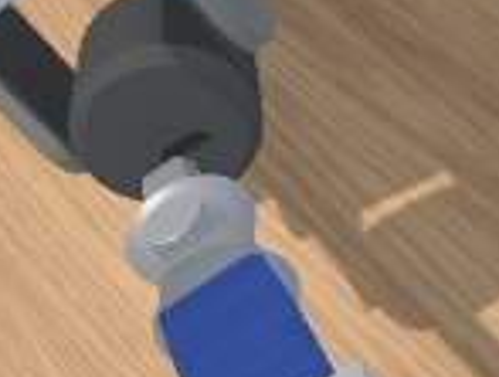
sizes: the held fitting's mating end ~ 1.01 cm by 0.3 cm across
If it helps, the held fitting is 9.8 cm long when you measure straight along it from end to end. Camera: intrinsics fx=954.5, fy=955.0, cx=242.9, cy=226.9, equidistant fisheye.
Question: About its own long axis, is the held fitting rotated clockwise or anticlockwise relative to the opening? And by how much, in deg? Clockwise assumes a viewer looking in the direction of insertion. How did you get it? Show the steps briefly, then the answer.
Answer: Across its leading end, its midline runs from (140, 189) to (188, 157)
Matched to the opening, that would run from (143, 191) to (185, 154)
So it's rolled about 8° clockwise
=> 8 deg clockwise
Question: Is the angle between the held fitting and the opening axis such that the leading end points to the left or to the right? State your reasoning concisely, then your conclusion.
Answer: Leading end at (164, 173)
30 mm back along its center line: (211, 275)
If it were straight, that would be at (163, 305)
The difference has a component of 47.5 px to the right
At about 7.21 px/mm, that's 47.5 / 7.21 = 6.6 mm
Its back end leans asin(6.6 / 30) = 13° that way, so its leading end points to the left
=> left
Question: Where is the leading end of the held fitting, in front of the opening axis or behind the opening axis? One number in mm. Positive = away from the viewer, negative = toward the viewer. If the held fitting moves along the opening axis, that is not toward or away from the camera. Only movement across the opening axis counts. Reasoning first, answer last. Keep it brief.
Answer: Leading end at (164, 173), opening at (184, 147)
Gap along the axis ≈ 1.4 mm
Pushed straight in, it lands at (164, 167)
Its miss has a component of 20.5 px away from the viewer
Scale that way ≈ 4.89 px/mm
Offset = 20.5 / 4.89 = 4.2 mm
=> +4.2
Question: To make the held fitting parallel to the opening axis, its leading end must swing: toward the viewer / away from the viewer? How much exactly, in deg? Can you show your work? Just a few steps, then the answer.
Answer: Leading end at (164, 173)
30 mm back along its center line: (211, 275)
If it were straight, that would be at (163, 305)
The difference has a component of 24.5 px toward the viewer
At about 5.09 px/mm, that's 24.5 / 5.09 = 4.8 mm
Its back end leans asin(4.8 / 30) = 9° that way, so its leading end points away from the viewer
=> 9 deg toward
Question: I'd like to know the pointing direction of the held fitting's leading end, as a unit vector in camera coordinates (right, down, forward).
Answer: [-0.28, -0.51, 0.81]
